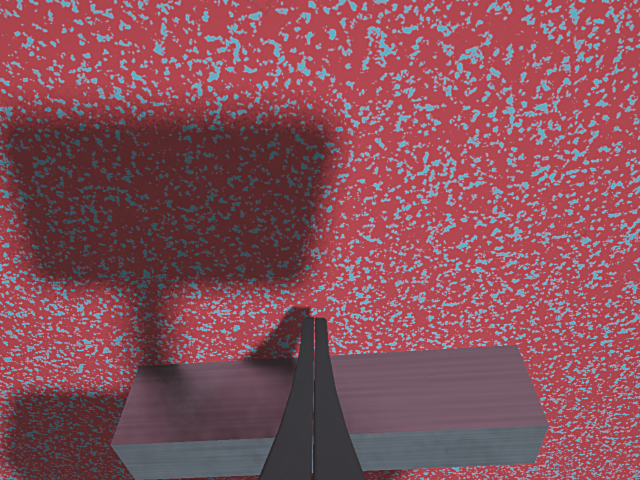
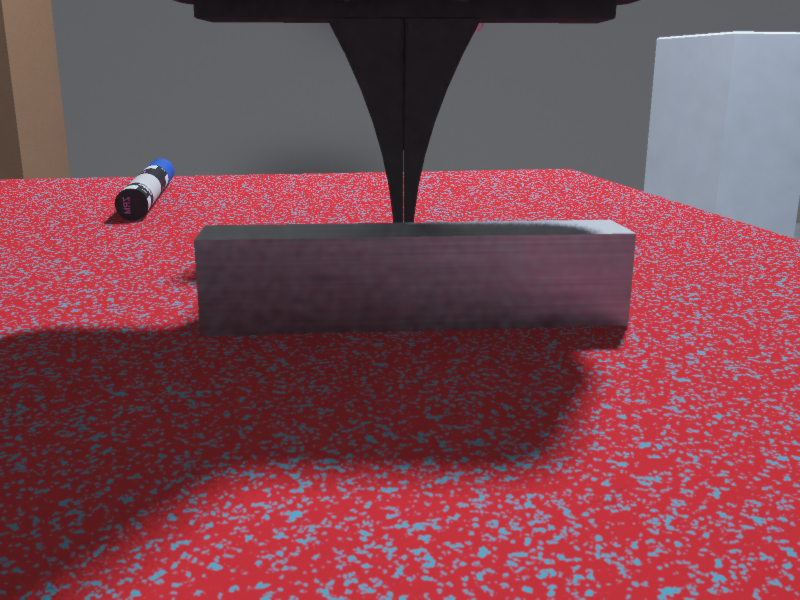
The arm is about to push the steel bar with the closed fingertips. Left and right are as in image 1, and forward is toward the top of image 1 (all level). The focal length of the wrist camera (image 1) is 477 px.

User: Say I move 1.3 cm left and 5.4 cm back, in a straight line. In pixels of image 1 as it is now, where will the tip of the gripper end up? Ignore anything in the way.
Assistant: (278, 430)

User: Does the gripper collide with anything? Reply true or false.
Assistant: true

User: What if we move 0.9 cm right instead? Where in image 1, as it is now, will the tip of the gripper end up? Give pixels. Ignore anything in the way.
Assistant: (348, 322)

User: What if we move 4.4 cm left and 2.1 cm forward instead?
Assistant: (129, 262)
